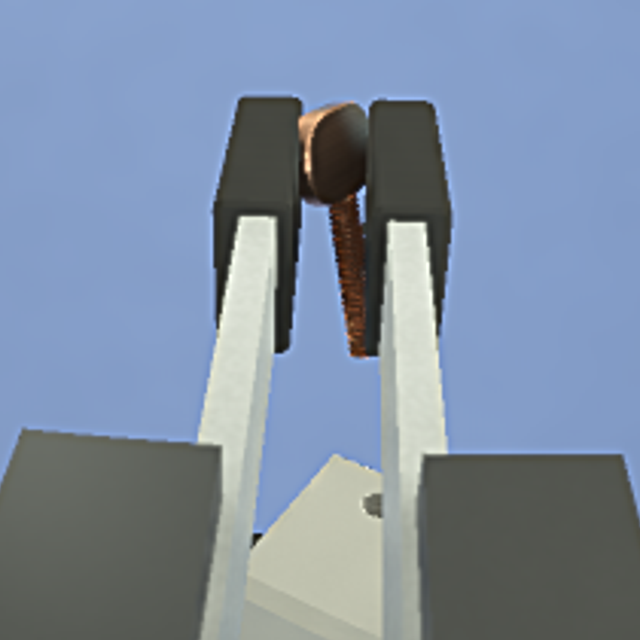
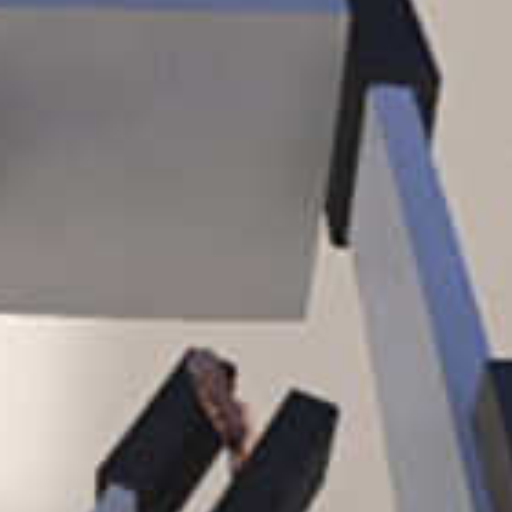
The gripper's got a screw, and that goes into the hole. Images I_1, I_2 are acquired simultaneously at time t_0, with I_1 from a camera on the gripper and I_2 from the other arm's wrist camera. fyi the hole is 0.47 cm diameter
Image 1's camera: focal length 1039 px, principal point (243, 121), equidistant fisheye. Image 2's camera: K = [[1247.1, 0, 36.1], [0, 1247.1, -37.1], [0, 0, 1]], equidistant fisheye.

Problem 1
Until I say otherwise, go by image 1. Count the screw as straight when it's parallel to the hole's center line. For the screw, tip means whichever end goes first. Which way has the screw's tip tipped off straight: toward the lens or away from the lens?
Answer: Toward the lens, by 14.7°.
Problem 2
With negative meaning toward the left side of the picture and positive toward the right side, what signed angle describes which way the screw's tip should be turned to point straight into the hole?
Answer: -11.6°
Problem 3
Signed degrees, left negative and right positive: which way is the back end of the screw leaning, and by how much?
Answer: -11.6°
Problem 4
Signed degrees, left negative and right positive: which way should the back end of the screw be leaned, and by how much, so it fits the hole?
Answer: +11.6°
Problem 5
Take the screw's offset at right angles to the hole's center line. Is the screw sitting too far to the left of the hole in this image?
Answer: Yes
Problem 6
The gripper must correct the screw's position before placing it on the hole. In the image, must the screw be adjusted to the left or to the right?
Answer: To the right
